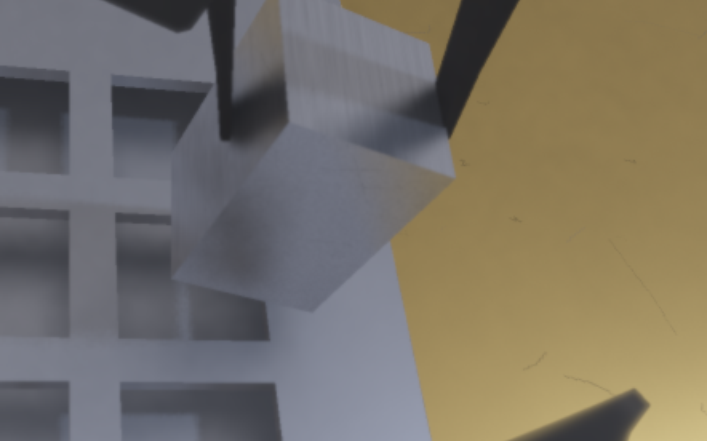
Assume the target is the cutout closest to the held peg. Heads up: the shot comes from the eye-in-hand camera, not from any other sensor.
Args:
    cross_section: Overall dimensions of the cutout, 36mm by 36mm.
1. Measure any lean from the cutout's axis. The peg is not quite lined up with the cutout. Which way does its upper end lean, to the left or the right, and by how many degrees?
To the right, 15°
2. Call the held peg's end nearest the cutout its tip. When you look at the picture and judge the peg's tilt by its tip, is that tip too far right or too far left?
The tip is too far left.
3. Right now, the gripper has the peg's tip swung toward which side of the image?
Left
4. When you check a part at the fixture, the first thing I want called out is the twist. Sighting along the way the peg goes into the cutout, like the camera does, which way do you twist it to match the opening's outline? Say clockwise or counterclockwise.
counterclockwise
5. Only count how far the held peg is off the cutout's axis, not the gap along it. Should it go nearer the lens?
Yes
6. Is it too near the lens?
No
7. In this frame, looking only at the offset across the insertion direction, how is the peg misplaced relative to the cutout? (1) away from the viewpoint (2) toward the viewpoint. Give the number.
1
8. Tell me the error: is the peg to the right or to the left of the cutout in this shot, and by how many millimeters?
To the right, 8.5 millimeters
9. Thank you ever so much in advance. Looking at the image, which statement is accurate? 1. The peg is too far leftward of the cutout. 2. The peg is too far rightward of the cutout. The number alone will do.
2
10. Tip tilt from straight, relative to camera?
4° toward the camera.
